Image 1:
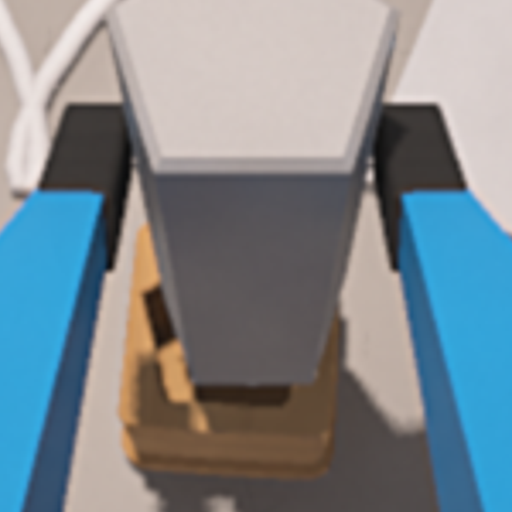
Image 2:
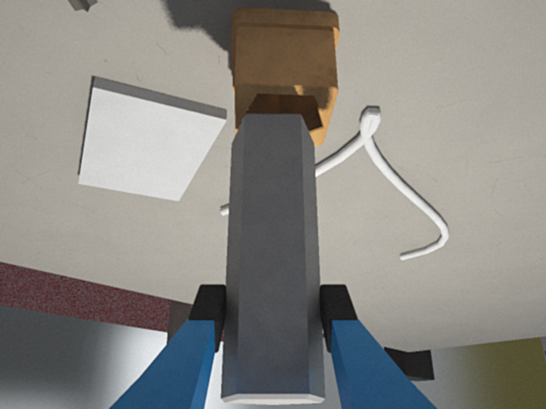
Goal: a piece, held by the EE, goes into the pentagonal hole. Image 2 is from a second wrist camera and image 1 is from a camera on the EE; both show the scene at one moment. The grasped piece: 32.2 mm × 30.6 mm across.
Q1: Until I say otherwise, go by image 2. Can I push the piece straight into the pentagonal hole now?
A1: Not yet. Twist the piece 4° clockwise, as seen from its back end. Move the piece 3.8 mm right and 1.4 mm closer to the camera. Then guide it straight in.
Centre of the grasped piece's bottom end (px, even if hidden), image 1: (252, 310)
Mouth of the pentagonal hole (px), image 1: (230, 327)
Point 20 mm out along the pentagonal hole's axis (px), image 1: (228, 293)
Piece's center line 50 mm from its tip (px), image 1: (252, 204)
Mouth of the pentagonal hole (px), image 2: (282, 118)
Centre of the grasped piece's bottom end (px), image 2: (272, 133)
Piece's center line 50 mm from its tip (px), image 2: (272, 258)
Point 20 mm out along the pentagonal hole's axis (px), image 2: (283, 163)
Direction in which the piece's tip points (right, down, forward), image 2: [0.00, -0.90, 0.43]
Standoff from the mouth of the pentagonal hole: 5.9 mm
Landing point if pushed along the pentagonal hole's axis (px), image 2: (272, 120)
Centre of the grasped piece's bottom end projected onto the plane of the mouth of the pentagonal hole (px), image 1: (252, 319)
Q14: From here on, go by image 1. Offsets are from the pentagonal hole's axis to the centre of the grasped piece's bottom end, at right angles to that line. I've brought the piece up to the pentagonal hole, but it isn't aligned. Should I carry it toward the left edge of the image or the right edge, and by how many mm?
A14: The left edge, 3.8 mm
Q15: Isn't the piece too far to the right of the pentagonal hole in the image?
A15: Yes
